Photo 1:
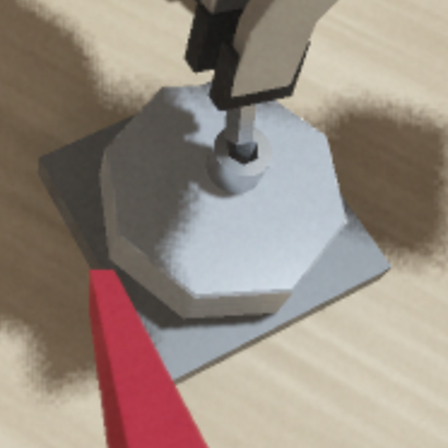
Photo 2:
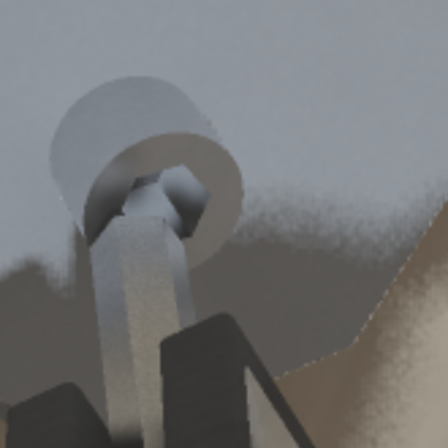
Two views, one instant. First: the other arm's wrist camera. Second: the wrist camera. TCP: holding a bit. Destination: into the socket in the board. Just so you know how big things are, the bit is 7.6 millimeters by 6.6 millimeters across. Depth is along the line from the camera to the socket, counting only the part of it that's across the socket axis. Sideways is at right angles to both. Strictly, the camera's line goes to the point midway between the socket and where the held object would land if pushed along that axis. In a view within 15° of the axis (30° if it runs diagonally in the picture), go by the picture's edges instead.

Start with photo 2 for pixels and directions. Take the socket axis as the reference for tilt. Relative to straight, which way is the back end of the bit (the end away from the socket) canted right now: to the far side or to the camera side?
Far side
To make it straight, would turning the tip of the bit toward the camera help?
No
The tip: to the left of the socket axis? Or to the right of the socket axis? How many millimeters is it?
Left, 3.5 mm
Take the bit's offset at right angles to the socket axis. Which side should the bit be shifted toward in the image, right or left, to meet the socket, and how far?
Right, 3.5 mm
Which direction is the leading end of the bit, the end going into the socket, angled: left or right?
right
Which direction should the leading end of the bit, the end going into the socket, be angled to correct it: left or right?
left
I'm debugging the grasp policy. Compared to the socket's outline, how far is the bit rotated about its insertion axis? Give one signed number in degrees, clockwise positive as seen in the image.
7°
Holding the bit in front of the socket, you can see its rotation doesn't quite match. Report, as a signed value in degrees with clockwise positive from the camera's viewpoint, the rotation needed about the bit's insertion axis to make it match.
-7 degrees
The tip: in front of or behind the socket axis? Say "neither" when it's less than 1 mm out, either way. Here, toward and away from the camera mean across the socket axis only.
neither
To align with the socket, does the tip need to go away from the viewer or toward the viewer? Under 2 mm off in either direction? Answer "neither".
neither
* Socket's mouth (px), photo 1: (243, 149)
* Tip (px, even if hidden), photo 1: (238, 134)
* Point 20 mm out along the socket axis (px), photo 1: (262, 110)
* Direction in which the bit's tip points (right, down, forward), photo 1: [0.10, 0.67, 0.73]
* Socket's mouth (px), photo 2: (164, 207)
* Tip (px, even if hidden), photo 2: (136, 243)
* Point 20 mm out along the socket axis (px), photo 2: (251, 345)
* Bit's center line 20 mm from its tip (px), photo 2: (161, 425)
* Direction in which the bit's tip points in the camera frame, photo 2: [-0.09, -0.62, 0.78]
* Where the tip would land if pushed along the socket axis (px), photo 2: (129, 231)
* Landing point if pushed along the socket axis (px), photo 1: (236, 137)
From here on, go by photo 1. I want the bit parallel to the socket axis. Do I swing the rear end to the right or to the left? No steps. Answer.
Right
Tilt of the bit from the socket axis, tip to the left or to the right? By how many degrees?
Right, 12°
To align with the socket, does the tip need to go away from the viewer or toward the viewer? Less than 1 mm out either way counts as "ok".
Toward
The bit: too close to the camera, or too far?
Too far
